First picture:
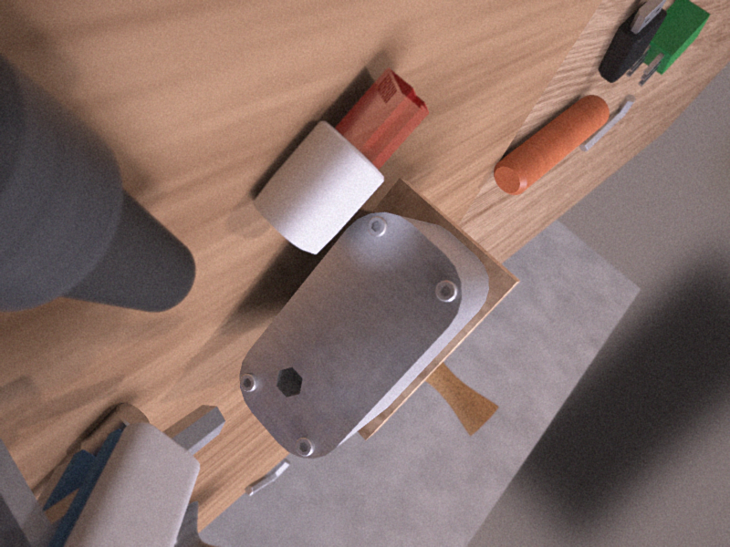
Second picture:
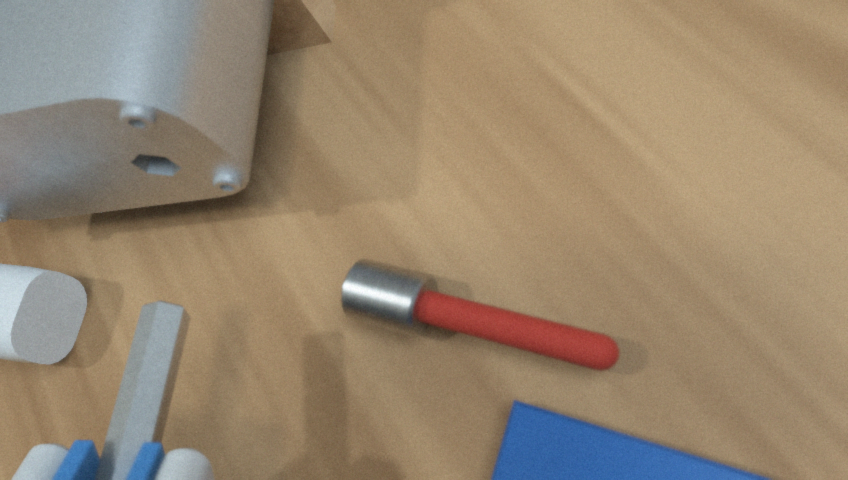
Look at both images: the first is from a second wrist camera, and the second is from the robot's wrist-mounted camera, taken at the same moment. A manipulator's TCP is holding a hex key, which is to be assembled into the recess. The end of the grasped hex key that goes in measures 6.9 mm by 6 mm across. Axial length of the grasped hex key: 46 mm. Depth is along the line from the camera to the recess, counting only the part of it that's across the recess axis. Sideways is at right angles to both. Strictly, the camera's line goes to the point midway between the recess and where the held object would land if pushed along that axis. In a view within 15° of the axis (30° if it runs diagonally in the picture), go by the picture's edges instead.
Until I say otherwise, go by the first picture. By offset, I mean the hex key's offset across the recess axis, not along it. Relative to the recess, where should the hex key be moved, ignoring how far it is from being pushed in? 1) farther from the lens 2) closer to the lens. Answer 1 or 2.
2
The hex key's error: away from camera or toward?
Away from the camera.
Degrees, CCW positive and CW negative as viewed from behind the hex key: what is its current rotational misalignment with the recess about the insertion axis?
-18.7°
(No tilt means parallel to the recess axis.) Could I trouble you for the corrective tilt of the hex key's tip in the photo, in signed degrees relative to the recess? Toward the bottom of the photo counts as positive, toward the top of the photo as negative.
+8.8°
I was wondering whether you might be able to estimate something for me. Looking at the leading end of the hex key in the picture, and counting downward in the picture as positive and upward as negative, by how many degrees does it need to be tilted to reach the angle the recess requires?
+8.8°
